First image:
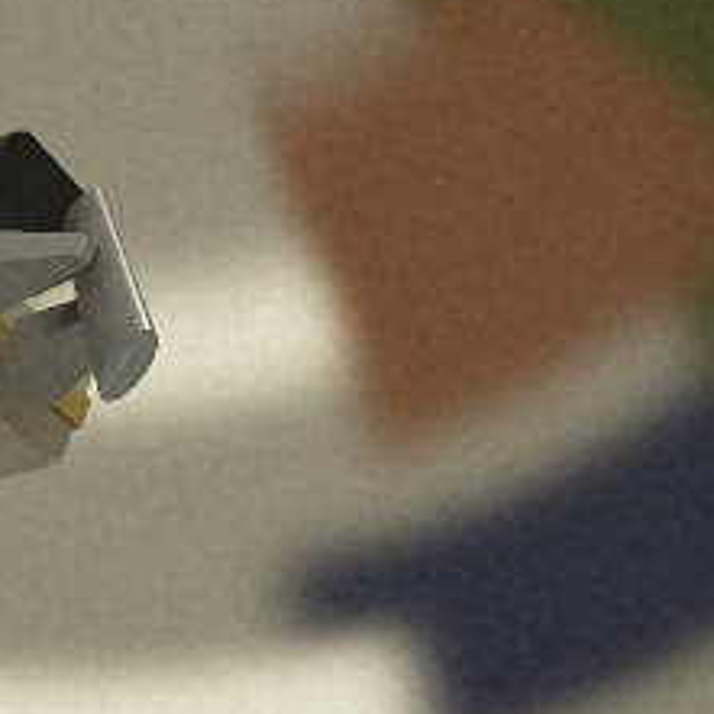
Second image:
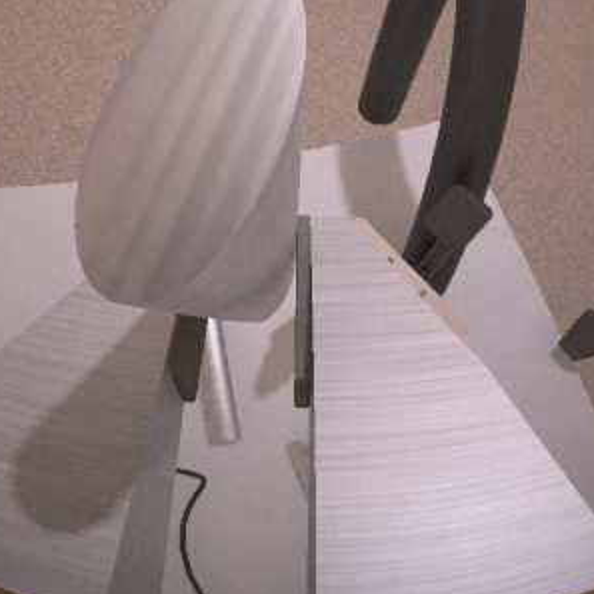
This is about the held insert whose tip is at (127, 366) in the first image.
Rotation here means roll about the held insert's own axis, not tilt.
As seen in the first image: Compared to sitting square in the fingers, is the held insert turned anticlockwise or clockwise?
anticlockwise
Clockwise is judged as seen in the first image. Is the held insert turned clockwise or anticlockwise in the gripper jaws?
anticlockwise
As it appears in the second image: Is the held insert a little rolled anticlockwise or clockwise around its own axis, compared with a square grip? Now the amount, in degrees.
clockwise, 18 degrees
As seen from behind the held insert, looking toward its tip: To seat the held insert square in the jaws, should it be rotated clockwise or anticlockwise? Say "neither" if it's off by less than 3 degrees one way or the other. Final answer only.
anticlockwise
